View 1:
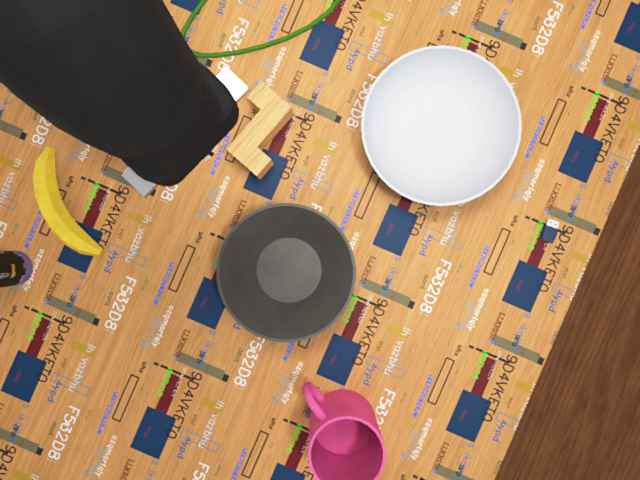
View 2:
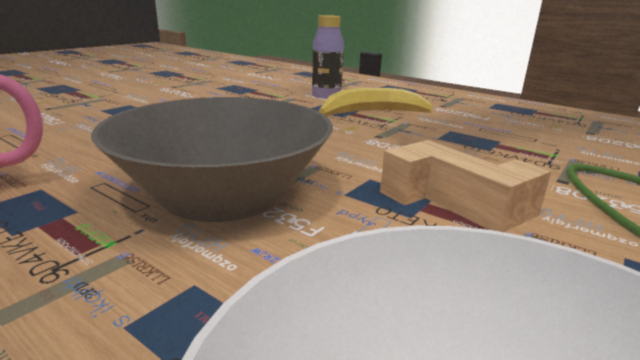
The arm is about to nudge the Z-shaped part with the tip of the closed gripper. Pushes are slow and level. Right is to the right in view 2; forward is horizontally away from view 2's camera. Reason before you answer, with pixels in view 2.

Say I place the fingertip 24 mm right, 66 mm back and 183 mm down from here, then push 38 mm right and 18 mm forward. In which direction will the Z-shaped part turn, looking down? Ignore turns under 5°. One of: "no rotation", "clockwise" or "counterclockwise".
Center of mass: [460, 182]
Path: [431, 209] to [479, 199]
Looking along the push, its line passes 17 mm right of the center of mass.
Pushing on the right turns it counterclockwise.
Answer: counterclockwise
